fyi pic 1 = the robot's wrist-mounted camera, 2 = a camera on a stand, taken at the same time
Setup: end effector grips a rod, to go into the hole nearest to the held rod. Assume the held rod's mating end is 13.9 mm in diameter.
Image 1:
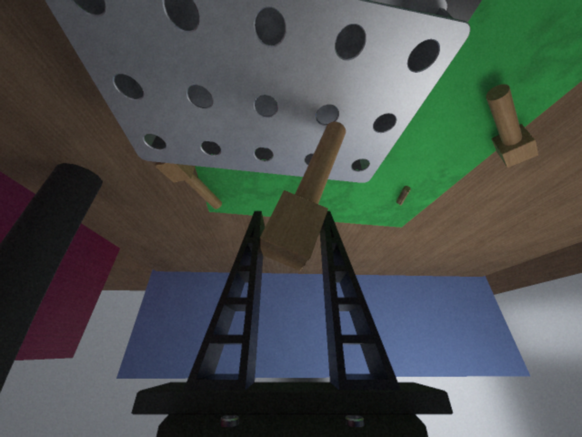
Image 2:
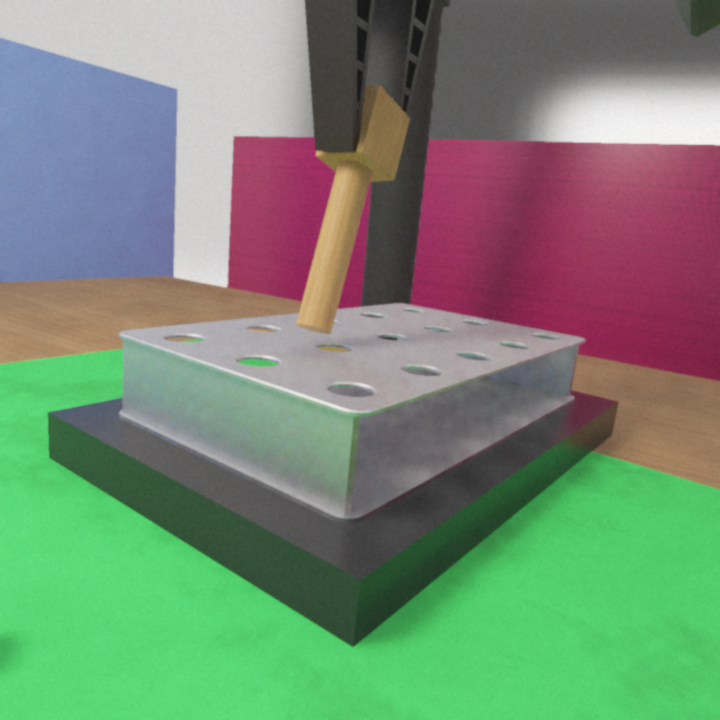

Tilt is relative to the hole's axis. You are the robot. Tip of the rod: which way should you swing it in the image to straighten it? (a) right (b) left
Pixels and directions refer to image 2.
a
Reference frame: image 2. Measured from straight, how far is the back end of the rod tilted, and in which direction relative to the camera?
19.0°, away from the camera
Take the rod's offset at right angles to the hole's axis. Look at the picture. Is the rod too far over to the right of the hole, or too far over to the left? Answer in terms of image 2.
left
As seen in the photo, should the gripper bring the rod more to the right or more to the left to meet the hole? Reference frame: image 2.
It should bring it more to the right.
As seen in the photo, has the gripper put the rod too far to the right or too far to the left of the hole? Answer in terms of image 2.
It has put it too far to the left.
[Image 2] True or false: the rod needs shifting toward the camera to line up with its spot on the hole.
False
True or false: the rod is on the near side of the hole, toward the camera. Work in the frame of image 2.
True
